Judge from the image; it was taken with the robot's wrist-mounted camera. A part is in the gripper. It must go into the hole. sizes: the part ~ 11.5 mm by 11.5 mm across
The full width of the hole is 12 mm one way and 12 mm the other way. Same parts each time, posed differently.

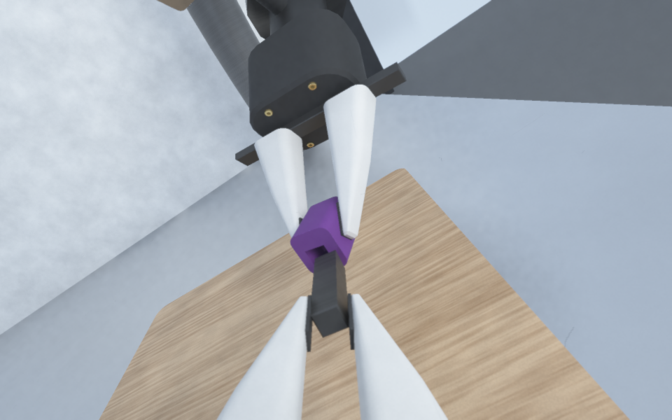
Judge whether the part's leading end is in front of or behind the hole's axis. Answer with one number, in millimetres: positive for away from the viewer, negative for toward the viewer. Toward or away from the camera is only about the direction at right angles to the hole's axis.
-3.1
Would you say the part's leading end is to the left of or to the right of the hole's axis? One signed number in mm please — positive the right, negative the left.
5.9
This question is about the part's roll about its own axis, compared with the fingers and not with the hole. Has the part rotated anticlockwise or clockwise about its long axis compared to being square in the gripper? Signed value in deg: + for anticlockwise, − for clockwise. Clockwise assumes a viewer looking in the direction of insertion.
23
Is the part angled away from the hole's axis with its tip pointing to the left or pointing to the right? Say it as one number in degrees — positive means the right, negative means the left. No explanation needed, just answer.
-9
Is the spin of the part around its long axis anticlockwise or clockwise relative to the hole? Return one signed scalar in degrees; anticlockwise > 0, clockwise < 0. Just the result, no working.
-5
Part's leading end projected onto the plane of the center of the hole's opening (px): (332, 257)
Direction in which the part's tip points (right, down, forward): [-0.03, -0.33, 0.94]

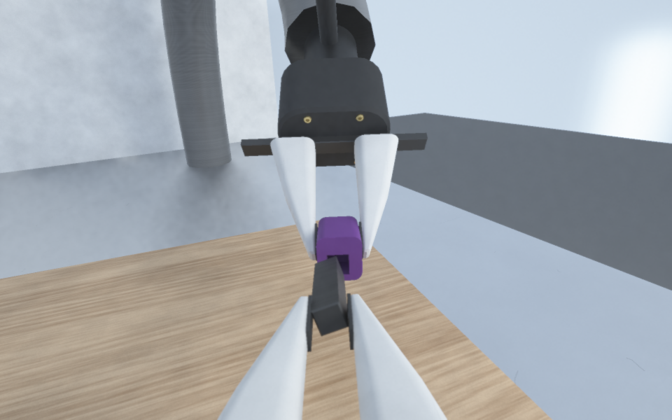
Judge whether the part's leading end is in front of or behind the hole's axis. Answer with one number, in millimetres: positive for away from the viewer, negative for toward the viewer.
-3.1
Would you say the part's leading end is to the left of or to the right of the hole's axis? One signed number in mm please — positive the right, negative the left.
-4.5
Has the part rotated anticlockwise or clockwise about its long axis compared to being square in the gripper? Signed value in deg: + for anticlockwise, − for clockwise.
18
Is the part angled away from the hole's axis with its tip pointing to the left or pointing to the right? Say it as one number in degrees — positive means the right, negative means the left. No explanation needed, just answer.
0
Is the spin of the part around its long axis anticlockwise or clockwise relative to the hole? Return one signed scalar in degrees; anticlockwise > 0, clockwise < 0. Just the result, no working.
18
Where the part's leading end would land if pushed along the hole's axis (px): (329, 259)
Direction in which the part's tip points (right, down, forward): [-0.03, -0.24, 0.97]

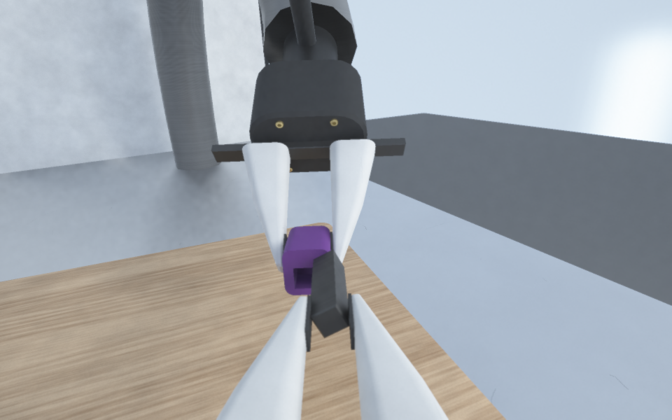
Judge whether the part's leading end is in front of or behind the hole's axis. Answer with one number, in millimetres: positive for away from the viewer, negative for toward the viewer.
-10.0
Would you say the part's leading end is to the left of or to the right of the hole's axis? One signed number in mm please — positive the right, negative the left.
11.1
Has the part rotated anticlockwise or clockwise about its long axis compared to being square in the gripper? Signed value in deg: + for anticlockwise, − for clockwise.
26
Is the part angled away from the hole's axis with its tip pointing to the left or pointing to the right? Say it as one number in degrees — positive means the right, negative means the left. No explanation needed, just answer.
-1
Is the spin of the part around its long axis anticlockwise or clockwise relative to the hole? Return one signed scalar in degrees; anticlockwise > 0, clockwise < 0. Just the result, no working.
26
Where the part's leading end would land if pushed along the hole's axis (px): (328, 262)
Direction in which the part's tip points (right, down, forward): [-0.04, -0.34, 0.94]

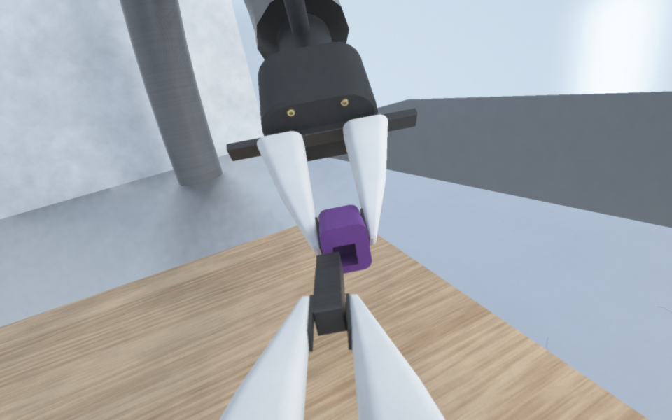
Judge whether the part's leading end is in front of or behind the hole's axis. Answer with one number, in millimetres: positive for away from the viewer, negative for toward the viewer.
0.8
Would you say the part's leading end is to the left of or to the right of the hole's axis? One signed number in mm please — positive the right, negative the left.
-8.3
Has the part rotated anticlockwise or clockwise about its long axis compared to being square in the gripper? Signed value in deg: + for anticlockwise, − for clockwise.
9
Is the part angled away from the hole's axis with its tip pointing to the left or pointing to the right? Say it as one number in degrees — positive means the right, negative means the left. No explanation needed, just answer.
3
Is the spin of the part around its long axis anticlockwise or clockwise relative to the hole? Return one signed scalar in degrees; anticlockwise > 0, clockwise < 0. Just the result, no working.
1
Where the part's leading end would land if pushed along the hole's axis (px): (329, 259)
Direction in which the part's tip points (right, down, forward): [-0.03, -0.33, 0.94]

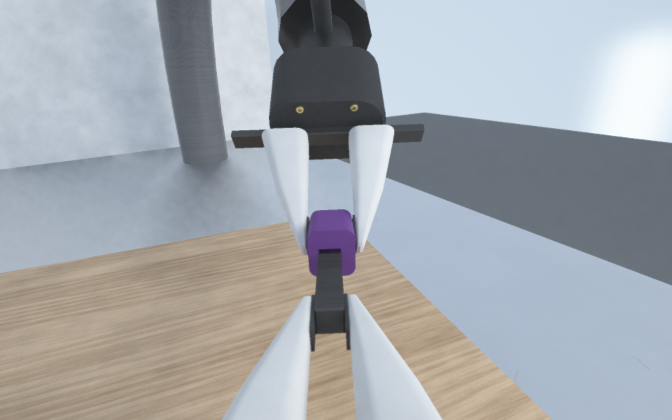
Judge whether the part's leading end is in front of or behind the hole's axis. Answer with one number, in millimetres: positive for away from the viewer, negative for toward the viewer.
0.0
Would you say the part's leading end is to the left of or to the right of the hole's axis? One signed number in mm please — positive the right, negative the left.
0.0
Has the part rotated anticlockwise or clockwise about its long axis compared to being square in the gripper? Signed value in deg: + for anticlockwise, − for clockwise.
0
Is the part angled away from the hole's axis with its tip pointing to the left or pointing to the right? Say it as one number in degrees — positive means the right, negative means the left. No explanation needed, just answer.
0
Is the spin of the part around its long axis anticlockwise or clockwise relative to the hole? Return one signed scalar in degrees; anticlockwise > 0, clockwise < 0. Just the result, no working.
0
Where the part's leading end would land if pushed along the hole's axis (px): (330, 259)
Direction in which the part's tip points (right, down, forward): [-0.03, -0.33, 0.94]

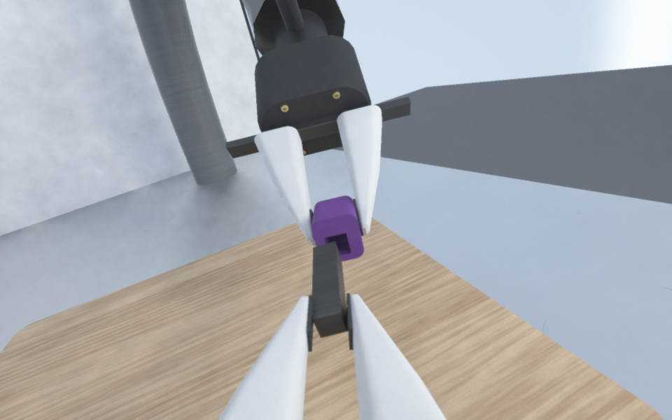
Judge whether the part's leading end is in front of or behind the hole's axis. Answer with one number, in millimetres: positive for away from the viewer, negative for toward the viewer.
-1.1
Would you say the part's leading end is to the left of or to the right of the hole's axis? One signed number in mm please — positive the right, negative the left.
-5.3
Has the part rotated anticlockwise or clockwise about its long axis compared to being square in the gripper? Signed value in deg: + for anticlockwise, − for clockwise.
14
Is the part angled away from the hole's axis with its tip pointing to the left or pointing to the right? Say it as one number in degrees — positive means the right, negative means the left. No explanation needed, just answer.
-1
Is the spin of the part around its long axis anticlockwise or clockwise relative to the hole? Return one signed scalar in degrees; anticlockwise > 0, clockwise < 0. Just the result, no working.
3
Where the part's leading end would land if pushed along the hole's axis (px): (327, 243)
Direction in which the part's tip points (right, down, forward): [-0.06, -0.47, 0.88]

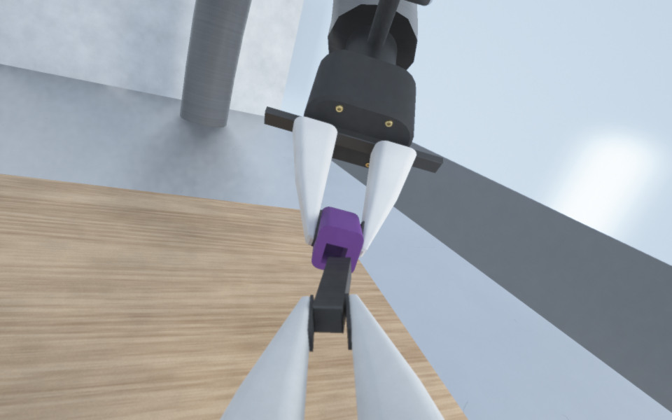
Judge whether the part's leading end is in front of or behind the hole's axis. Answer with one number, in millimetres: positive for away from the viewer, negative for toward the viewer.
0.7
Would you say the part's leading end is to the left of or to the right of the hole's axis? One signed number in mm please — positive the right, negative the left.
2.8
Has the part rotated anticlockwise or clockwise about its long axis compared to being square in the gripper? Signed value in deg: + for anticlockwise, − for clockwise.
0
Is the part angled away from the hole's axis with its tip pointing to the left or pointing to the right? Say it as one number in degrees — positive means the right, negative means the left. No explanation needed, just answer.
7
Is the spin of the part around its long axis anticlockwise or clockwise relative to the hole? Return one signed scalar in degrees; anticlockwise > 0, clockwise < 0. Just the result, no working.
18
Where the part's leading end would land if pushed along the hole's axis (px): (339, 256)
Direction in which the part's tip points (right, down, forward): [0.09, -0.27, 0.96]

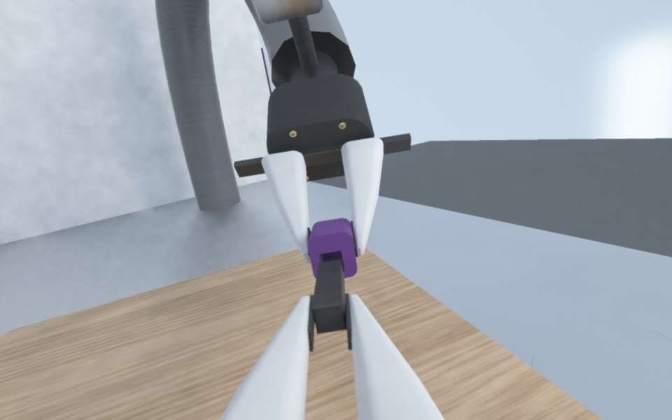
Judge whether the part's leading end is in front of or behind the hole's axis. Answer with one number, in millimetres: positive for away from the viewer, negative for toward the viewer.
-0.2
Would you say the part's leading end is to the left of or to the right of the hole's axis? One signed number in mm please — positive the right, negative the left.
0.0
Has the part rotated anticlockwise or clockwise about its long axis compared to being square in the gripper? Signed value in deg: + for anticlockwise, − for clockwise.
7
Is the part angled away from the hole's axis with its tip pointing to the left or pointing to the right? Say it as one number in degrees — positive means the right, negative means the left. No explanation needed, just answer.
0
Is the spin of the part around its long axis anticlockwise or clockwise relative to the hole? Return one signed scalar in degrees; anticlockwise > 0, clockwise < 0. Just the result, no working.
0
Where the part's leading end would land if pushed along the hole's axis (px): (331, 262)
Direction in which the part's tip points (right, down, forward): [-0.01, -0.22, 0.98]
